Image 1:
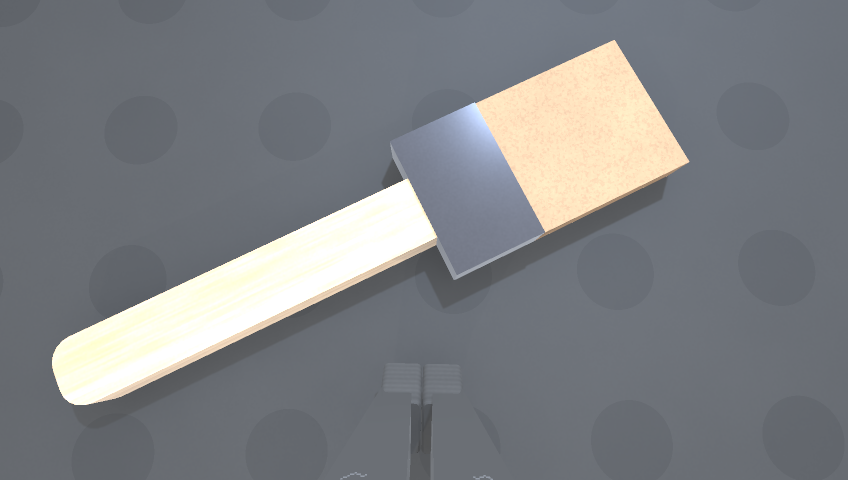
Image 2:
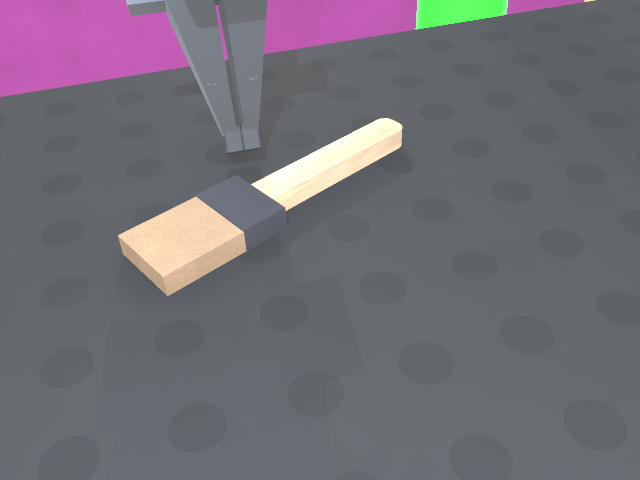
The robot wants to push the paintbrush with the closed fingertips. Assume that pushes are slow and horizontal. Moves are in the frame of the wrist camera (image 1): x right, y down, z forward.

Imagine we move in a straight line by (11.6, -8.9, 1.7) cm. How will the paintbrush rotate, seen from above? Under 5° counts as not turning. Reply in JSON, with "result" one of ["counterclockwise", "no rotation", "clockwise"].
{"result": "no rotation"}

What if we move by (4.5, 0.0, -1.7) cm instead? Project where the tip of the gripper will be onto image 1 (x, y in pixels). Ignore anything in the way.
(624, 410)
